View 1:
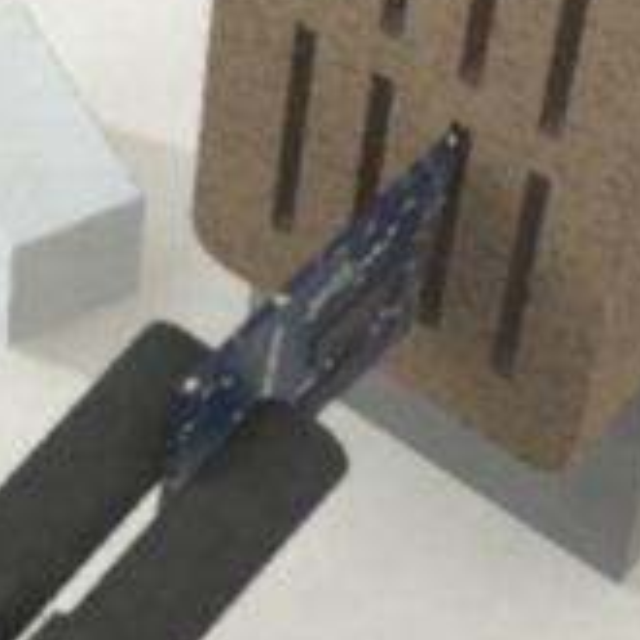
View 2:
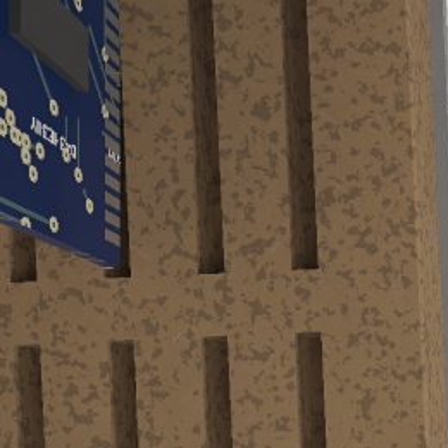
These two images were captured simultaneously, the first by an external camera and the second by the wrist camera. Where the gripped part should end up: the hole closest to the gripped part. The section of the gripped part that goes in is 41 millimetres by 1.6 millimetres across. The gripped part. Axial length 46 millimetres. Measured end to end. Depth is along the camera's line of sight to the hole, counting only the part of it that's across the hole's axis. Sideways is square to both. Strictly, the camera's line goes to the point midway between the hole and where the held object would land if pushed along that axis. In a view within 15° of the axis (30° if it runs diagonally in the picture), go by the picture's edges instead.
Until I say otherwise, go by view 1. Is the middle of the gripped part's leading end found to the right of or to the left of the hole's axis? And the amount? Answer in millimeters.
Left, 1 mm
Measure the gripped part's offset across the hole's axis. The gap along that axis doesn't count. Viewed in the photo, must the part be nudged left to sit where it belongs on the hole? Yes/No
No
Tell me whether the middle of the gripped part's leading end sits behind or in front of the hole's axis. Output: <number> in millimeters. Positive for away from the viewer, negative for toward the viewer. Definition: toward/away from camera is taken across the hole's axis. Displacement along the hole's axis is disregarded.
0
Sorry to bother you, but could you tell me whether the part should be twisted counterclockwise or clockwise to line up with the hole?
Counterclockwise
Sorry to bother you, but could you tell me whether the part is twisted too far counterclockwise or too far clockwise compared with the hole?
Clockwise
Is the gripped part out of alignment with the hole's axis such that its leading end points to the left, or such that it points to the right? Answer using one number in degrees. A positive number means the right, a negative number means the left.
4
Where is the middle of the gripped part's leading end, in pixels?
(429, 232)
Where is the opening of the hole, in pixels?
(443, 230)
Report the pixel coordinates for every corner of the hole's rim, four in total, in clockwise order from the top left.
(450, 117), (473, 131), (436, 335), (415, 322)
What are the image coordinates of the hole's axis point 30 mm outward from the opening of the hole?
(288, 403)
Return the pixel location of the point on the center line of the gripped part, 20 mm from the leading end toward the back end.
(316, 339)
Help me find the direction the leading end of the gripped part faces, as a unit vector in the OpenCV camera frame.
[0.65, -0.63, 0.43]
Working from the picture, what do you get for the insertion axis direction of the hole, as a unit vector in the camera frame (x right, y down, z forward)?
[0.59, -0.67, 0.45]
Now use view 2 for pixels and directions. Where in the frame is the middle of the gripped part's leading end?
(113, 85)
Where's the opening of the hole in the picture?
(108, 90)
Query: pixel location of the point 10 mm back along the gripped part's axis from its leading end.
(70, 45)
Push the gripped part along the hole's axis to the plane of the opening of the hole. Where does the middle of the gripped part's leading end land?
(118, 89)
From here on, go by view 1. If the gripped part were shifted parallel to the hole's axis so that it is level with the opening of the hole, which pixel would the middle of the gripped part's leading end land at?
(435, 225)
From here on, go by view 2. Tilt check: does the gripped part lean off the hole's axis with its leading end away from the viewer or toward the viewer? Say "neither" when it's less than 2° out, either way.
Away
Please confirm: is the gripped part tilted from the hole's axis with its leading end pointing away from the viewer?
Yes
